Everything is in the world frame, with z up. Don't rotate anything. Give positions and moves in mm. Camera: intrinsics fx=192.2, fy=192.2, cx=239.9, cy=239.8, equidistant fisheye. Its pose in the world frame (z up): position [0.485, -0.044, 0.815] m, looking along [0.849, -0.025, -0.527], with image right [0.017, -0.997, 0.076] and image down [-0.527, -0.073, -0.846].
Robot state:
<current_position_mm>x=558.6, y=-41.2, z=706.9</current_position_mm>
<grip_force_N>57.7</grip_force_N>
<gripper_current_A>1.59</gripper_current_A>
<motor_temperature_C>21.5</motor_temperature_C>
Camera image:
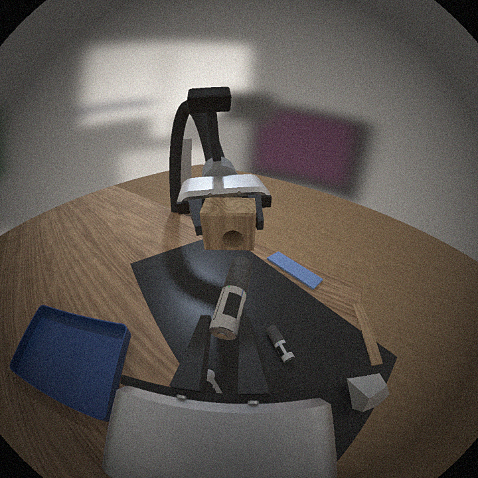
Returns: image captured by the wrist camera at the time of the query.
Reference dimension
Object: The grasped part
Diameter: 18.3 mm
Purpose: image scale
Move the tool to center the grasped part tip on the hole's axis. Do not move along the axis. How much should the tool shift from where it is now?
x=-0.3, y=9.4, z=3.5

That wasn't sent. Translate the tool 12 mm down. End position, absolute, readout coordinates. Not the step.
x=558.6, y=-41.2, z=694.9
